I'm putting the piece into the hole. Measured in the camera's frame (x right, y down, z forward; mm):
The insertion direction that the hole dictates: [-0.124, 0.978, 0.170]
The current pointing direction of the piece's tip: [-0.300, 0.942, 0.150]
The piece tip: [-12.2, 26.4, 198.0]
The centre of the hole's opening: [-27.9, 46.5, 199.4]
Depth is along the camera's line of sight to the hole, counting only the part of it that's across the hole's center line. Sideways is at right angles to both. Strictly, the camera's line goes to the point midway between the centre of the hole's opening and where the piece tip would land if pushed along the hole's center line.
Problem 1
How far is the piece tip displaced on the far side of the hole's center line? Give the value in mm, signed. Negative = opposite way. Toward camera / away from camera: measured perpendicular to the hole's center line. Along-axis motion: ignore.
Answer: 1.3
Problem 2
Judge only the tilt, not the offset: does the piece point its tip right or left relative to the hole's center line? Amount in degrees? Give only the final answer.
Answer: left, 10°
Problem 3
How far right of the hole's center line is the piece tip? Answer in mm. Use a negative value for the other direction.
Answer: 13.2
